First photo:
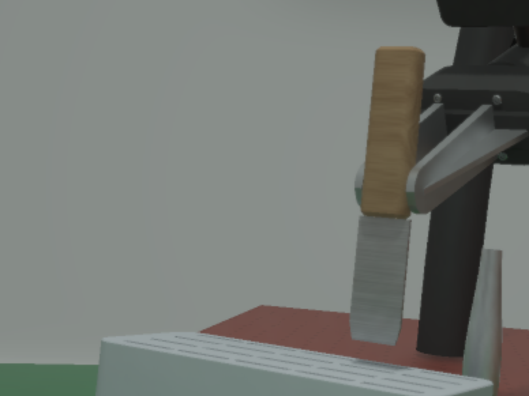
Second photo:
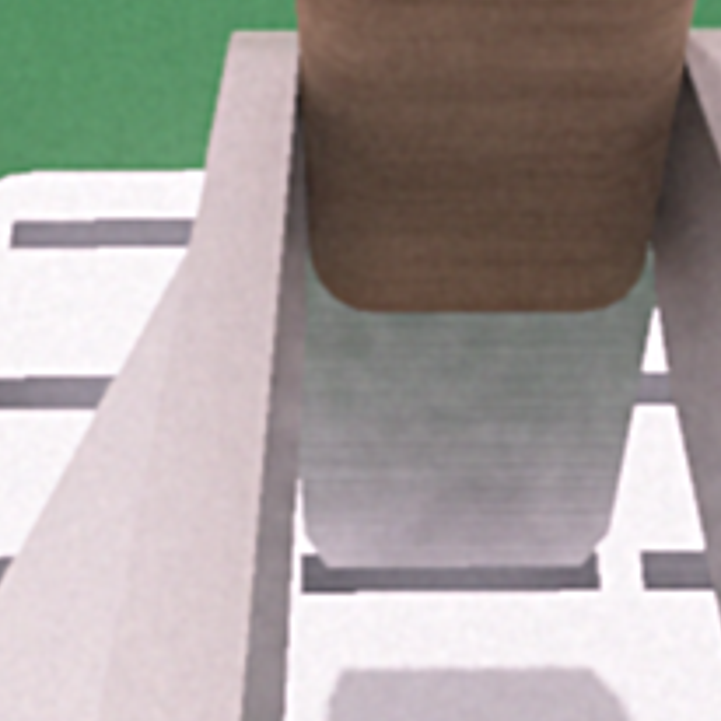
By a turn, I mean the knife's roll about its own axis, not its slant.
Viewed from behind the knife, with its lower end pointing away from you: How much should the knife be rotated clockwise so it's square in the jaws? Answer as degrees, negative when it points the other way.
0
